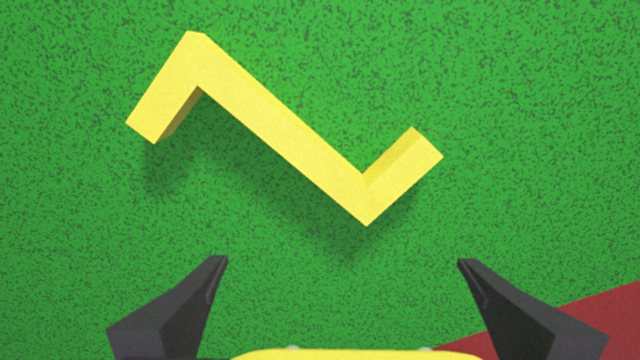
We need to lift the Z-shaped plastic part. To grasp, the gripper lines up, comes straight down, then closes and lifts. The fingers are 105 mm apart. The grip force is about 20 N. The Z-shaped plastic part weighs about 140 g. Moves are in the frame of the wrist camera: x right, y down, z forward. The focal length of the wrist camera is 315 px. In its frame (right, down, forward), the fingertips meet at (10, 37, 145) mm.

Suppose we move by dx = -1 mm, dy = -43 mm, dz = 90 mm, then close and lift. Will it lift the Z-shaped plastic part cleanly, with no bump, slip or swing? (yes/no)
no

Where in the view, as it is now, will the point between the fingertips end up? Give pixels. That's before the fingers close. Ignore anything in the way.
(332, 171)

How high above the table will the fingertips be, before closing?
10 mm

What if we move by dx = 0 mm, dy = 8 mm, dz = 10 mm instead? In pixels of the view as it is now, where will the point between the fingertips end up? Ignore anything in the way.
(341, 271)

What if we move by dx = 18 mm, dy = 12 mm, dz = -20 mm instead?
(391, 304)

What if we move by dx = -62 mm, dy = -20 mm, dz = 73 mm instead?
(245, 204)

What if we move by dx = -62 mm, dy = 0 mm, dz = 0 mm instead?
(207, 259)

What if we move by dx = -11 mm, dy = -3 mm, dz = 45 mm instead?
(319, 236)

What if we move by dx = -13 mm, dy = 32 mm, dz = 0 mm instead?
(314, 330)

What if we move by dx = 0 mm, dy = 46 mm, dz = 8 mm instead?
(341, 349)

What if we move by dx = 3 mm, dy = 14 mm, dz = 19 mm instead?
(345, 277)
